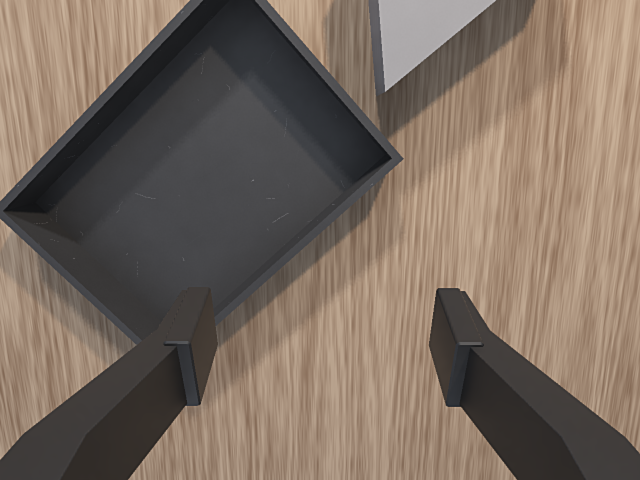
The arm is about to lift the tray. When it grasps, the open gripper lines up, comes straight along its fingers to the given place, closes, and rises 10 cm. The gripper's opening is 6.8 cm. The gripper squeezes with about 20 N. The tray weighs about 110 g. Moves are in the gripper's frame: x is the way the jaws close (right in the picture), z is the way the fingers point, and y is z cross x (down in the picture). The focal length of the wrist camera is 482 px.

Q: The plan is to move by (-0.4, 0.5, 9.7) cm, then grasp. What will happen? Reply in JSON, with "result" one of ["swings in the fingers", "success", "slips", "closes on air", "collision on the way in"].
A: {"result": "slips"}

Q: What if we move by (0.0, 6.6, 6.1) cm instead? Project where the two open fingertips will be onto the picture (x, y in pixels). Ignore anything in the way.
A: (253, 349) and (392, 349)

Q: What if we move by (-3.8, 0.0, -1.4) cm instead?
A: (73, 347) and (309, 348)

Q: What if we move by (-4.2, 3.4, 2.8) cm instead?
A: (133, 341) and (303, 342)

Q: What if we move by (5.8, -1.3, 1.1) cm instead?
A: (398, 263) and (611, 264)
